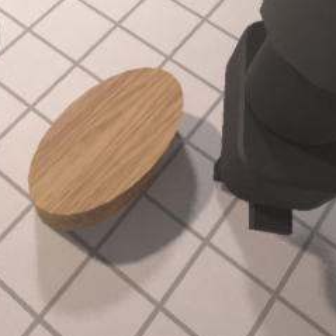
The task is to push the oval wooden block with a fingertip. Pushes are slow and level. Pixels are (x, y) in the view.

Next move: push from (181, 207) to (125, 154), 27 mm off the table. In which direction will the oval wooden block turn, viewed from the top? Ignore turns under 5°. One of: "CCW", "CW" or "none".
none
